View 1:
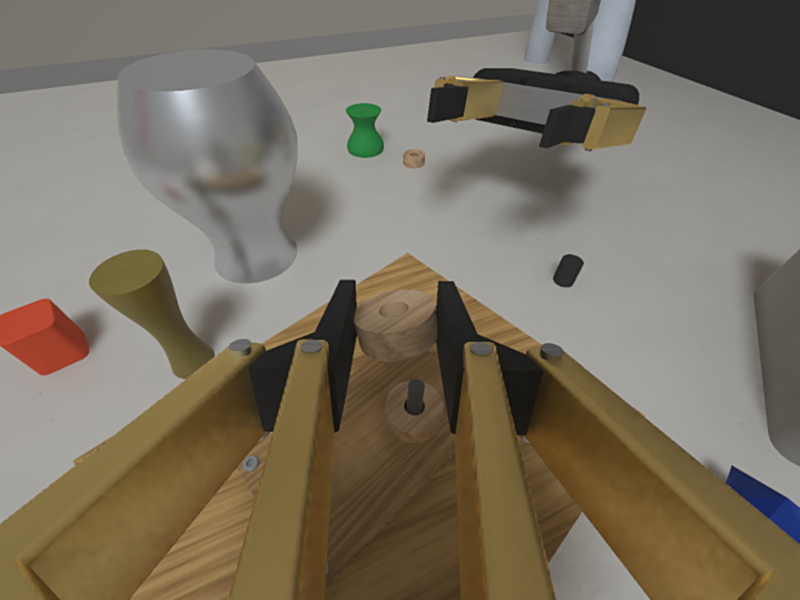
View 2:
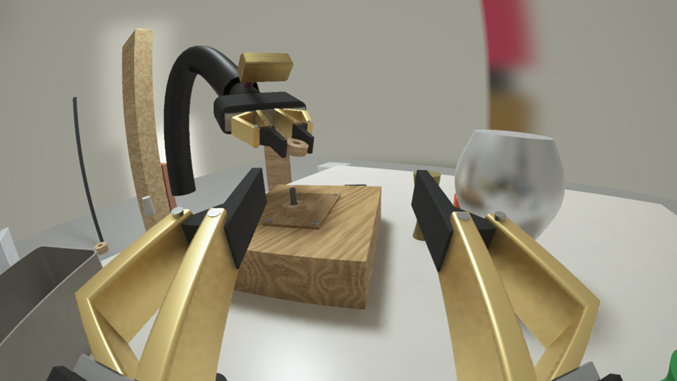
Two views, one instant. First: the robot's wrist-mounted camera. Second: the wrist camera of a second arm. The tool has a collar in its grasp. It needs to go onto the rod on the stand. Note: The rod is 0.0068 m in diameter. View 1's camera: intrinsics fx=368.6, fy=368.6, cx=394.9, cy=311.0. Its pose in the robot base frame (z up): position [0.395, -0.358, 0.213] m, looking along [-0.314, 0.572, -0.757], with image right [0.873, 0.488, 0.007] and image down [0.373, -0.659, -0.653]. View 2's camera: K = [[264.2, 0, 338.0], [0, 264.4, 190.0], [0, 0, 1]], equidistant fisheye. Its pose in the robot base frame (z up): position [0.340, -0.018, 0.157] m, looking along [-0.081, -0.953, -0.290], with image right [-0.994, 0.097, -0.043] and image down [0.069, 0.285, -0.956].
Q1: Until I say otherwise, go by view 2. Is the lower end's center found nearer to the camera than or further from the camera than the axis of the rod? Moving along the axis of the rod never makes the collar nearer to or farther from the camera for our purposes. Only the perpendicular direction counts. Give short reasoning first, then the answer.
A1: View 2: lower end at [294, 152], rod at [292, 187]
View 1: lower end at [398, 336], rod at [416, 385]
Let g be the gap along the axis, d the offset away from view 2's camera, and s the offset to the right in view 2
s ≈ 5.5 mm
In view 2 it looks 37.3 mm out along the axis: 0.96 g + 0.27 d = 37.3
In view 1 it looks 14.5 mm out along the axis: 0.49 g - 0.83 d + 0.26 s = 14.5
Solving: g = 37.1 mm, d = 6.2 mm
Answer: further
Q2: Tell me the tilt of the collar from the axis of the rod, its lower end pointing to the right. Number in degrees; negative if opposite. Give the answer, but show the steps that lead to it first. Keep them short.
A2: Lower end at [294, 152]
10 mm back along its center line: [296, 143]
If it were straight, that would be at [293, 142]
The difference has a component of 2.7 px to the right
At about 0.96 px/mm, that's 2.7 / 0.96 = 2.8 mm
Its top leans asin(2.8 / 10) = 16° that way, so its lower end points to the left
Answer: -16
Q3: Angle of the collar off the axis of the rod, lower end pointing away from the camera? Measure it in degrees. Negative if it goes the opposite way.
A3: +13
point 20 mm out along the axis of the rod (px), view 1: [419, 357]
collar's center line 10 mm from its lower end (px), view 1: [393, 310]
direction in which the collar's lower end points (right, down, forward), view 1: [0.16, 0.85, 0.50]
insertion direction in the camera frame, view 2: [0.04, 0.96, 0.29]
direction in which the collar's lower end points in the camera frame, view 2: [-0.28, 0.86, 0.43]
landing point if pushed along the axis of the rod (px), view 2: [297, 185]
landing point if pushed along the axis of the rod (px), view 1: [397, 392]
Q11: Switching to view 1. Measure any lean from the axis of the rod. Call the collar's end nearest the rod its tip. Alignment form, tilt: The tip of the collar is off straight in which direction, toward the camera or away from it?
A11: The tip is off straight by 18° toward the camera.
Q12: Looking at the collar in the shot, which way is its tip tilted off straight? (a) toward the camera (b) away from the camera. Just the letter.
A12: a
